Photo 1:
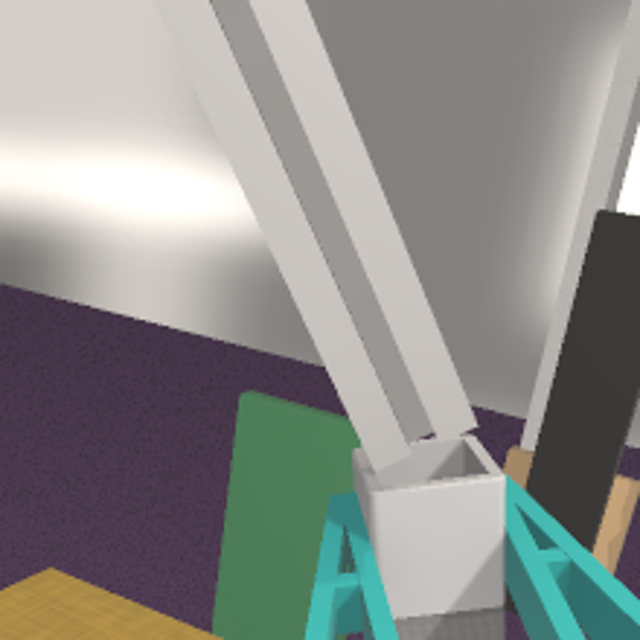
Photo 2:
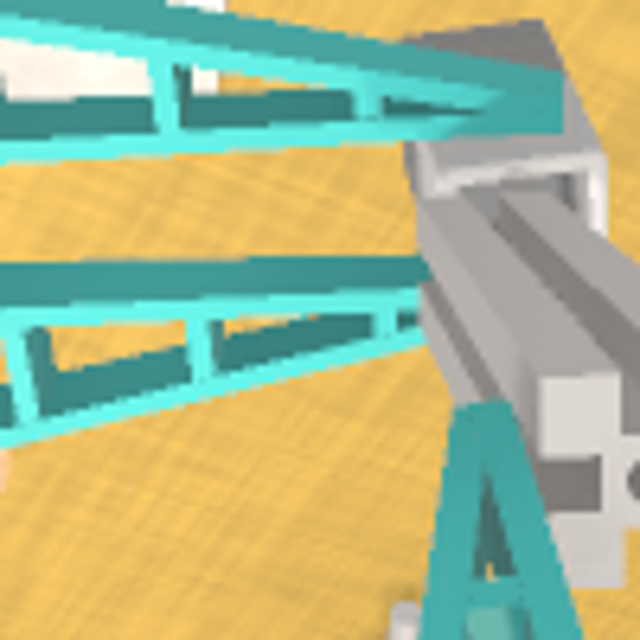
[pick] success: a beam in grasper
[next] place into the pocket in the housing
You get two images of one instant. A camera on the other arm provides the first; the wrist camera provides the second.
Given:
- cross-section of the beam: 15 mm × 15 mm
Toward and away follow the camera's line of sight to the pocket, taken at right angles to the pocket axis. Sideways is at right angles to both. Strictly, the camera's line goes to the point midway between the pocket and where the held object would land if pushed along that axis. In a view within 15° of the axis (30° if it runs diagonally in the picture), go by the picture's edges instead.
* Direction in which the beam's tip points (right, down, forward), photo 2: [-0.01, -0.30, 0.95]
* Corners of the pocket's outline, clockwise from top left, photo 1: (365, 450), (463, 438), (489, 473), (381, 486)
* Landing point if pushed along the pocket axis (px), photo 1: (420, 477)
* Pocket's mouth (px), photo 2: (525, 238)
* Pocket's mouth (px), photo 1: (424, 461)
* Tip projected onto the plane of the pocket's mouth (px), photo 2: (473, 230)
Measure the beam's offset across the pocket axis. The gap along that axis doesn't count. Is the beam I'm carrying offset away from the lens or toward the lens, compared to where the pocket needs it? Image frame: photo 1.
It's offset toward the lens.
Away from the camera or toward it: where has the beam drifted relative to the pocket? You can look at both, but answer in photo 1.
Toward it
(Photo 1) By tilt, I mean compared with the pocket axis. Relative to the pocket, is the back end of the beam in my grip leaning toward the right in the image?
No
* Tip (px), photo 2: (482, 260)
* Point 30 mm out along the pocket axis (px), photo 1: (417, 257)
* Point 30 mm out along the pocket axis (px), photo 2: (572, 366)
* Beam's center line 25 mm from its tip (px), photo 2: (508, 293)
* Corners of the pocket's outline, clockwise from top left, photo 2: (456, 186), (589, 168), (591, 287), (462, 304)
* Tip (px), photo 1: (418, 428)
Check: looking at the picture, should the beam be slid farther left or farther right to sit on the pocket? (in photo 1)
Farther right
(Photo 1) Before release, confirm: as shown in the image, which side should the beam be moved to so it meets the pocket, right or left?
Right
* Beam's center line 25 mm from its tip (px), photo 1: (348, 268)
